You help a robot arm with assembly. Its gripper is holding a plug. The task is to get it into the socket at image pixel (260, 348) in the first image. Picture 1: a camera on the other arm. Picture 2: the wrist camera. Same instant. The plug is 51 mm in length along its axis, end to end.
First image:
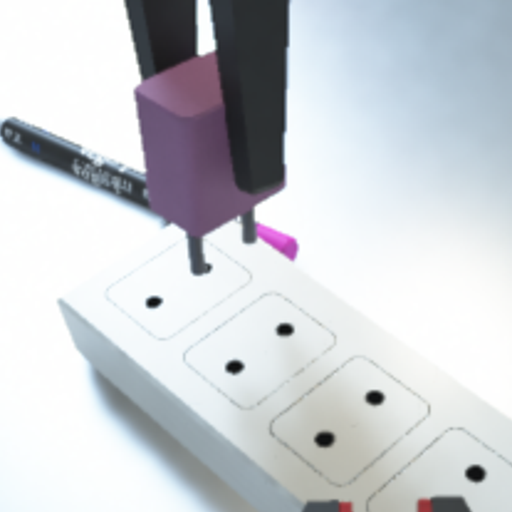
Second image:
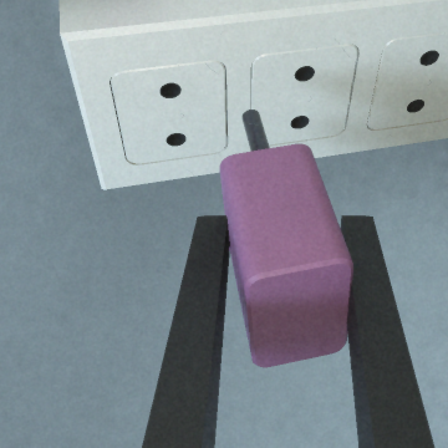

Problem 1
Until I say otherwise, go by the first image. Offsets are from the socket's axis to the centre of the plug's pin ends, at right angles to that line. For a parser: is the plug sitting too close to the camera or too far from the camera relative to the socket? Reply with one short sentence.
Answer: It is too far from the camera.
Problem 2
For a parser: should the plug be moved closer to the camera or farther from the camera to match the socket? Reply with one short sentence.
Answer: It should be moved closer to the camera.
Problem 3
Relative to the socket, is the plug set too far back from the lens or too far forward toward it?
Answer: Too far back from the lens, 18.0 mm.
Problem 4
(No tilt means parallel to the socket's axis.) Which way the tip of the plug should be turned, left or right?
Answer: It should be turned to the right.
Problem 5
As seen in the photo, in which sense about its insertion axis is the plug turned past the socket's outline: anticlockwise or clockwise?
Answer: anticlockwise
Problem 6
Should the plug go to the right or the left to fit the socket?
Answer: It should go to the right.
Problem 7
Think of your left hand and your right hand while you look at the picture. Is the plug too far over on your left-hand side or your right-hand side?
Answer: It's too far over on the left-hand side.
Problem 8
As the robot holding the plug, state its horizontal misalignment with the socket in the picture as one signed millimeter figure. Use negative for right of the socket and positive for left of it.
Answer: +5.4 mm
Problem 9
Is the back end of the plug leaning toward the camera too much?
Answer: No
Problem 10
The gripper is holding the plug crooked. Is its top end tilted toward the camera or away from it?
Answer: away
